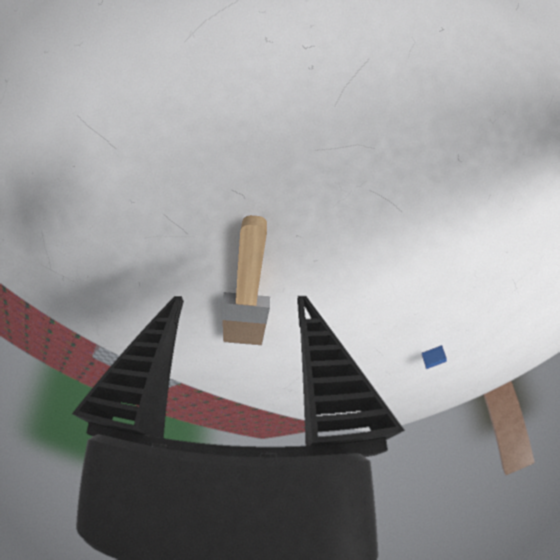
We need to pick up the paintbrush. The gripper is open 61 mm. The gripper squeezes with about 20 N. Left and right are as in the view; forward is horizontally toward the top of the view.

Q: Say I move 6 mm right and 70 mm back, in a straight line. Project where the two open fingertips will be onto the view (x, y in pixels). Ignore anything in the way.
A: (217, 358) and (300, 359)

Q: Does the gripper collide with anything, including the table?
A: No.

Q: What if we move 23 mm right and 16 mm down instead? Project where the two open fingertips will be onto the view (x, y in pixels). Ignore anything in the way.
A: (227, 277) and (335, 276)

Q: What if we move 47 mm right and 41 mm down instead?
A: (271, 247) and (365, 248)

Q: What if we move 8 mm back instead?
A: (186, 307) and (296, 307)

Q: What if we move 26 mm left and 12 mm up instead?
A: (134, 314) and (244, 317)

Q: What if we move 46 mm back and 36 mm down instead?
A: (209, 300) and (291, 300)

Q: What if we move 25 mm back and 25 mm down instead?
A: (201, 293) and (293, 292)

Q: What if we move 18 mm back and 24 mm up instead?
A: (183, 354) and (297, 356)
